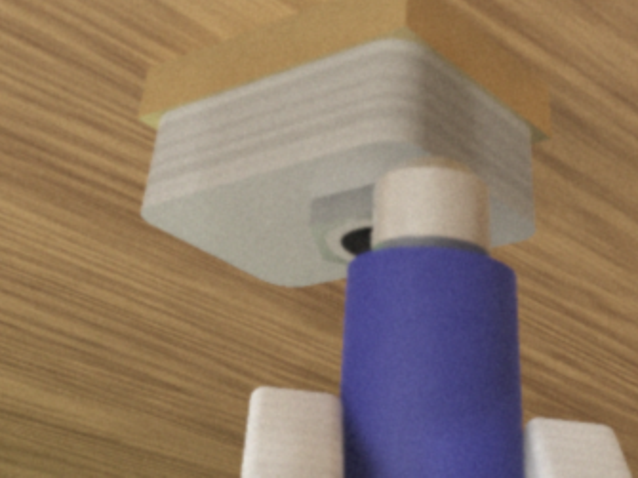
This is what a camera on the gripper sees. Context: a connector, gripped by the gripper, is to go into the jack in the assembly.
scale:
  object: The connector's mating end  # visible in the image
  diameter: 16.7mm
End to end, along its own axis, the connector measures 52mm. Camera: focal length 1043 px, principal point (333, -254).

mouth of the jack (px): (389, 245)
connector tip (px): (432, 171)
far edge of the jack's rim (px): (390, 264)
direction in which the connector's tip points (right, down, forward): [0.07, -0.74, 0.67]
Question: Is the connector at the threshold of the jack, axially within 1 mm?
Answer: yes
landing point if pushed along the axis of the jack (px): (432, 168)
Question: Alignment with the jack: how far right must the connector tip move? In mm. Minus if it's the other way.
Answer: -6
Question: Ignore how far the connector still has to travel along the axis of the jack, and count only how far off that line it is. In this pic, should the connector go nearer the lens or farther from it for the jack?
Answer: Farther
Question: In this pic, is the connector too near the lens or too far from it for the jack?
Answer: Too near
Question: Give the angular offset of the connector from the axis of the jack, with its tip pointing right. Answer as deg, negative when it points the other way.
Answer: 0
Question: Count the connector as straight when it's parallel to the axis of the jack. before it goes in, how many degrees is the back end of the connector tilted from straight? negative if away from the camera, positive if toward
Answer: -3°
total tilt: 3°
